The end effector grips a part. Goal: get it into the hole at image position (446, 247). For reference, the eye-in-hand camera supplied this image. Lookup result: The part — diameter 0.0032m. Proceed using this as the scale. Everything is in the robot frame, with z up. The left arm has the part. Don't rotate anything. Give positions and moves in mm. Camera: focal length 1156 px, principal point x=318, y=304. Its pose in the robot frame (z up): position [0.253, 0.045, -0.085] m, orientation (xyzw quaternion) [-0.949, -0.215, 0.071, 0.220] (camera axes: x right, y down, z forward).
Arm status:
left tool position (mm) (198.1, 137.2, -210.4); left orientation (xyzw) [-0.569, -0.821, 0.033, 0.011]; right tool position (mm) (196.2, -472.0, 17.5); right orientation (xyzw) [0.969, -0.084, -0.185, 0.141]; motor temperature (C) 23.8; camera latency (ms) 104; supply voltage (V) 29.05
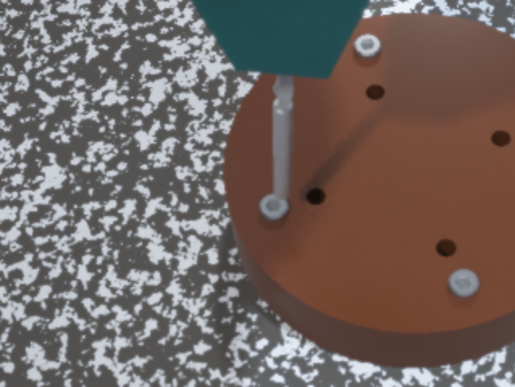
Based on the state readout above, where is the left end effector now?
(198.1, 137.2, -210.4)
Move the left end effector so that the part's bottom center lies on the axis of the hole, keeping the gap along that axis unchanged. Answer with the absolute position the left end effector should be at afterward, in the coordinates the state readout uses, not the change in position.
(226.0, 144.4, -210.4)
